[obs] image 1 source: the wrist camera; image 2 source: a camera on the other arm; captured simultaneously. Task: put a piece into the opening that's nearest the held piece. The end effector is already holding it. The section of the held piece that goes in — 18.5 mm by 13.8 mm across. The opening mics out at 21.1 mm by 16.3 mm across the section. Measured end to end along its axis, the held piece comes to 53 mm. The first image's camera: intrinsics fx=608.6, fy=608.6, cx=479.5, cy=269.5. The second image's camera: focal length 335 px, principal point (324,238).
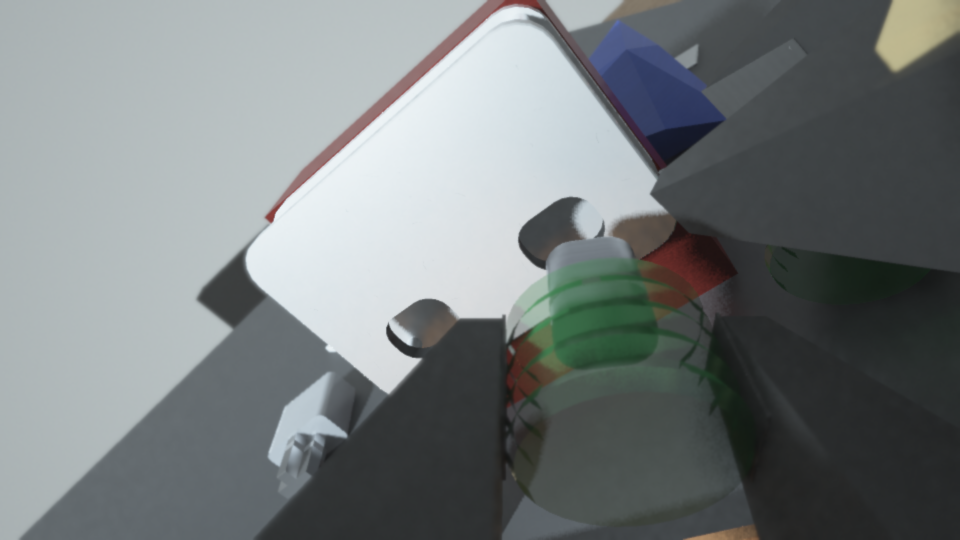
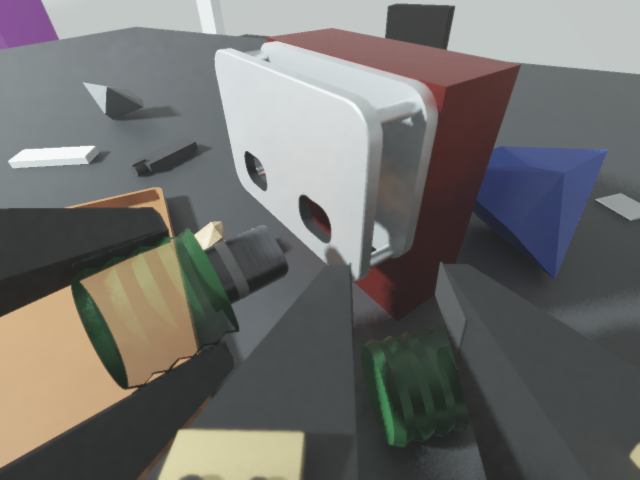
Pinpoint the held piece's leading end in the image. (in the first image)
(590,265)
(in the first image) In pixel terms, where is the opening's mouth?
(561,234)
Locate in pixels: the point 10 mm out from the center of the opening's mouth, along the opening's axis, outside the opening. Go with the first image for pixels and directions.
(563,255)
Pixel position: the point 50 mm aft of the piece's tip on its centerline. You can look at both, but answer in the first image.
(627,448)
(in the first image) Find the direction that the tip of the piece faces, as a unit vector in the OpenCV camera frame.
[0.05, -0.53, 0.85]
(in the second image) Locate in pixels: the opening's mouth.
(314,219)
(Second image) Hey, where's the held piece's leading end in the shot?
(274,250)
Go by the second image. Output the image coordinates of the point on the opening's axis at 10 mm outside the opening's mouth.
(291,229)
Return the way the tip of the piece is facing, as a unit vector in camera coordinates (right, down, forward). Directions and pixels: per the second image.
[0.81, -0.40, 0.43]
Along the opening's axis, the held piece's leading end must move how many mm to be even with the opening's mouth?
21 mm
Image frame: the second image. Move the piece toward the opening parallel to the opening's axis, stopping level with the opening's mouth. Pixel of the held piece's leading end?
(323,227)
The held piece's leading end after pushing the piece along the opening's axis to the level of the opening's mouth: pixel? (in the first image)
(581,222)
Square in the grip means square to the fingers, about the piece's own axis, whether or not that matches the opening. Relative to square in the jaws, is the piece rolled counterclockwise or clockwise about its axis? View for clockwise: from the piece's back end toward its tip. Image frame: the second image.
Counterclockwise
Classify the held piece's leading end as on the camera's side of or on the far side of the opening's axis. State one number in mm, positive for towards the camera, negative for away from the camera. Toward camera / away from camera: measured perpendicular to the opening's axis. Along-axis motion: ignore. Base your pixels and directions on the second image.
4
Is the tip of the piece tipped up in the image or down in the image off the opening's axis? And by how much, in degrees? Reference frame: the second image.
0°
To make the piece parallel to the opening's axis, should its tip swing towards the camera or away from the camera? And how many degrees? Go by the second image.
Away, 1°
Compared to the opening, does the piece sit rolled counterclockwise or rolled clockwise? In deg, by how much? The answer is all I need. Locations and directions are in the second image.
Clockwise, 30°
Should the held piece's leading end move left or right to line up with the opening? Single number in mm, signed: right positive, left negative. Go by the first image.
-5
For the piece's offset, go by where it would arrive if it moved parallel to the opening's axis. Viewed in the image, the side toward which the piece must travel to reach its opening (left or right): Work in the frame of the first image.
Left
